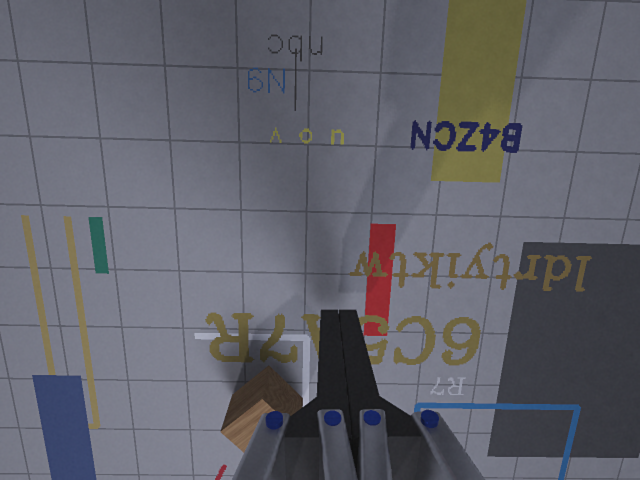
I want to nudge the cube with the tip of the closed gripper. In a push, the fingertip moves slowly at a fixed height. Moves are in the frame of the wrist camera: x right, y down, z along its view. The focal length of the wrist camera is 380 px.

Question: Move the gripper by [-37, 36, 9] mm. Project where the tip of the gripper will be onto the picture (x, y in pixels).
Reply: [252, 409]

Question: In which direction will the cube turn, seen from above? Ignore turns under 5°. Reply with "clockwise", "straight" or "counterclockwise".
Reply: counterclockwise

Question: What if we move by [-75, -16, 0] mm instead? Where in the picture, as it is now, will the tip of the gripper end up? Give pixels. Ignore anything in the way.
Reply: [154, 292]

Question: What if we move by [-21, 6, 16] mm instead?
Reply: [289, 335]
